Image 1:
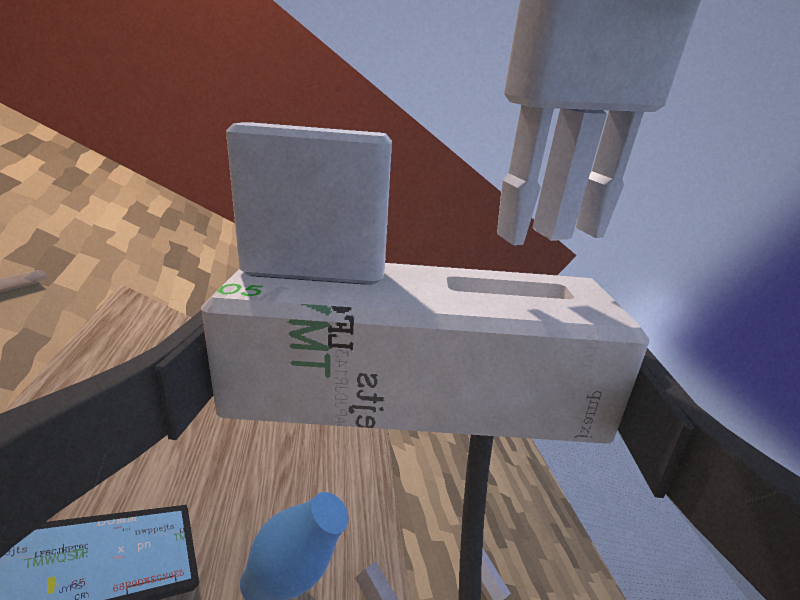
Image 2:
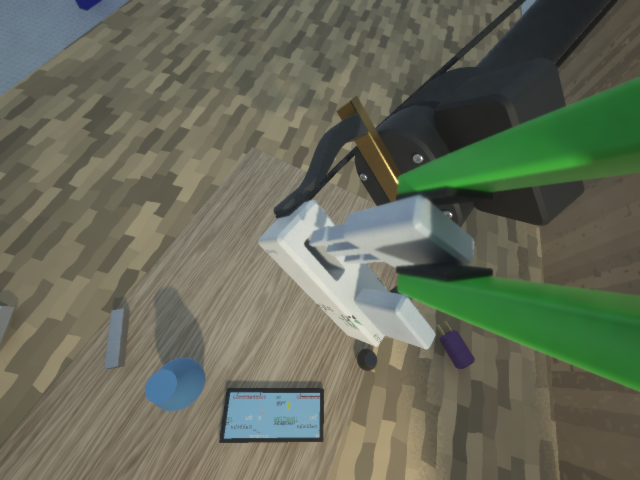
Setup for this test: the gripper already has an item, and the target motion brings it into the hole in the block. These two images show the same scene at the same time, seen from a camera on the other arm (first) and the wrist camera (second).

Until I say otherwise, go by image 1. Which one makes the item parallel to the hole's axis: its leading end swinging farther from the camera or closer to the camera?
closer
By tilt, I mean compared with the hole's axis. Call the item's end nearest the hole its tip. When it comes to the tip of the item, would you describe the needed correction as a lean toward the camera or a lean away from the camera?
Toward
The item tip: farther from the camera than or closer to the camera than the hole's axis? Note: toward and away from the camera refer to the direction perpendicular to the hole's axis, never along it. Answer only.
farther
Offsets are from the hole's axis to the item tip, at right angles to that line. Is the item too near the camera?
No
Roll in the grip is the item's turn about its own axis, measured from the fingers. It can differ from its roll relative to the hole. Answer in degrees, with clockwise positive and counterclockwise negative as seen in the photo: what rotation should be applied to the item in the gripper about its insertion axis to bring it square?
-24°
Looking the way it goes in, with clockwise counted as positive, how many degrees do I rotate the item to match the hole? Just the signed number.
+22
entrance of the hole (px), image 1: [508, 287]
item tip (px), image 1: [551, 235]
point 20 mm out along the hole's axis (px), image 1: [530, 171]
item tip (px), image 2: [331, 247]
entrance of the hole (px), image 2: [325, 257]
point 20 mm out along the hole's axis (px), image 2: [358, 258]
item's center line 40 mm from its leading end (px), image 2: [435, 234]
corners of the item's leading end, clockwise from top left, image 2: [313, 230], [351, 250], [347, 263], [308, 244]
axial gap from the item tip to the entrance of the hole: 9.9 mm
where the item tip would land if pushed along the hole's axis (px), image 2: [316, 248]
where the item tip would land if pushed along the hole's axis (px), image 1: [539, 289]
